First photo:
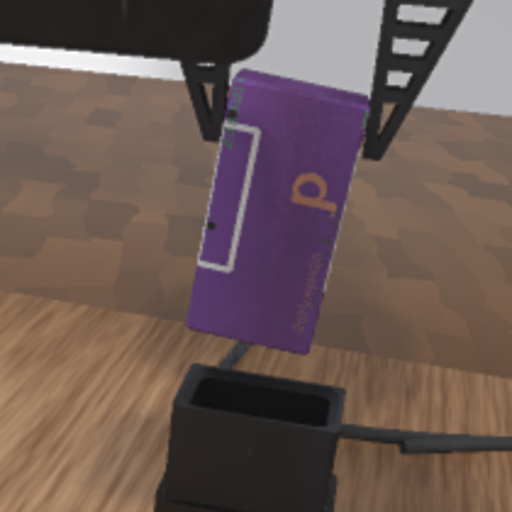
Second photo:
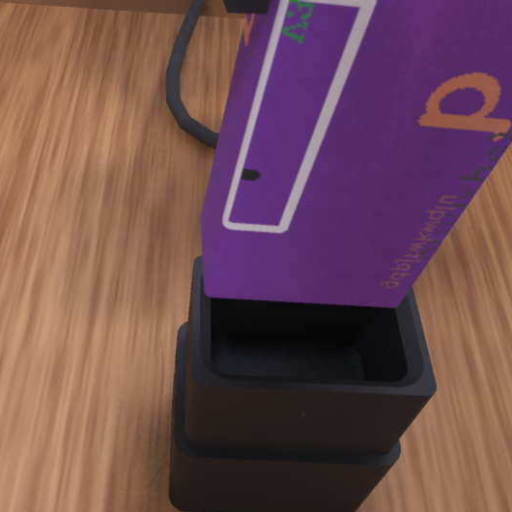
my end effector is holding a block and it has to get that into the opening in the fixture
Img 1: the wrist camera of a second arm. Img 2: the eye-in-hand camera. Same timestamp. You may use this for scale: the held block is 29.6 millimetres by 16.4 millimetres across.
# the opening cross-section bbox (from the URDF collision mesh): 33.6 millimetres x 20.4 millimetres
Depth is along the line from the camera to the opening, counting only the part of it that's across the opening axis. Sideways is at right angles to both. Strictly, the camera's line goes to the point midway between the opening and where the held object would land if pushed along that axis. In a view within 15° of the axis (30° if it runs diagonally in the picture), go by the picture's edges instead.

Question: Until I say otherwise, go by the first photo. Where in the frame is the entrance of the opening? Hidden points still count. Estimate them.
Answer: (262, 395)
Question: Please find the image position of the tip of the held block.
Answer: (249, 331)
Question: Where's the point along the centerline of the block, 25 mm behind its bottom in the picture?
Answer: (271, 230)
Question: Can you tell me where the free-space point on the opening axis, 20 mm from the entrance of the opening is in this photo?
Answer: (272, 319)
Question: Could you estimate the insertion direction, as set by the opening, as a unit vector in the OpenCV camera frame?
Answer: [-0.11, 0.89, 0.45]
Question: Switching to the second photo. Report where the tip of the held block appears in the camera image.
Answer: (295, 261)
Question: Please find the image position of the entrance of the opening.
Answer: (307, 320)
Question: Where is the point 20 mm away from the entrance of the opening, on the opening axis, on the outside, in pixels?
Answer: (333, 247)
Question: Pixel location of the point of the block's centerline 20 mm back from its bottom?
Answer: (336, 168)
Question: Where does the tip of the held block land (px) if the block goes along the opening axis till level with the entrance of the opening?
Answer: (278, 318)
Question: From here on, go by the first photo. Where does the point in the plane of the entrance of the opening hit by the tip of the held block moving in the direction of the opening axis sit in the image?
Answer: (241, 392)
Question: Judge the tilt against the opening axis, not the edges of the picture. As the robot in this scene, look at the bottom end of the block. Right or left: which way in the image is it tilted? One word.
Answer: left
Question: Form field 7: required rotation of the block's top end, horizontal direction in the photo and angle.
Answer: Left, 5°
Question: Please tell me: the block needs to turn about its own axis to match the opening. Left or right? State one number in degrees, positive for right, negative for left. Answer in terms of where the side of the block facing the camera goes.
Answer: -3
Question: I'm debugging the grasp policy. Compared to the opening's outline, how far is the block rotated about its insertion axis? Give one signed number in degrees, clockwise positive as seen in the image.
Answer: -3°
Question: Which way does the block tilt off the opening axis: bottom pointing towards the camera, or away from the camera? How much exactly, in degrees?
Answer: 0 degrees
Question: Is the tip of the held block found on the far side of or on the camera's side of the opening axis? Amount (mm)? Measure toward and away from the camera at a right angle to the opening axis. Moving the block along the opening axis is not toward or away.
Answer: 0.5 mm to the far side
